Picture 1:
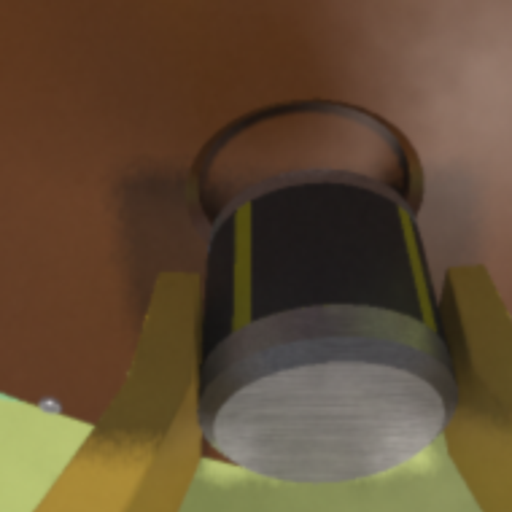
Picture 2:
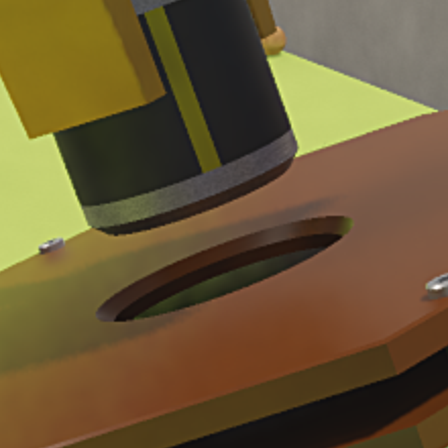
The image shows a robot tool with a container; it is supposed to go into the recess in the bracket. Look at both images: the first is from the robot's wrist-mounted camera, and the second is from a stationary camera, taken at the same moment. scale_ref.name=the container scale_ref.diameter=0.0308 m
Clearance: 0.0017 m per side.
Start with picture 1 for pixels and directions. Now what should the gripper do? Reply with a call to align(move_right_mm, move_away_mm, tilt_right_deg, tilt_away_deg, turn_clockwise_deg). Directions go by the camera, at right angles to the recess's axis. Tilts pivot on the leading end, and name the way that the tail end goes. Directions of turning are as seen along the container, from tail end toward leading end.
align(-0.6, 0.2, 0, 0, 0)
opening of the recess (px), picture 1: (305, 198)
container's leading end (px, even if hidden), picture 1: (313, 240)
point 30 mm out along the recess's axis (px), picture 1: (317, 342)
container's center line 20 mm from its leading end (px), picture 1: (322, 343)
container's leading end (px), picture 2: (198, 198)
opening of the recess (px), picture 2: (224, 267)
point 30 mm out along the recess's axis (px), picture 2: (148, 63)
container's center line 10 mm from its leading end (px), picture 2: (172, 130)
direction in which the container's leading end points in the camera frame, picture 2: [0.34, 0.92, 0.18]
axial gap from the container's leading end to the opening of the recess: 10 mm
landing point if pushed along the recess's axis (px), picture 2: (224, 268)
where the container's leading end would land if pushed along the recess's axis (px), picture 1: (309, 196)
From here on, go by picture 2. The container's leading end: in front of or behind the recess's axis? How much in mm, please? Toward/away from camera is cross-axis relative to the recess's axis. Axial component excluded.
in front, 1 mm
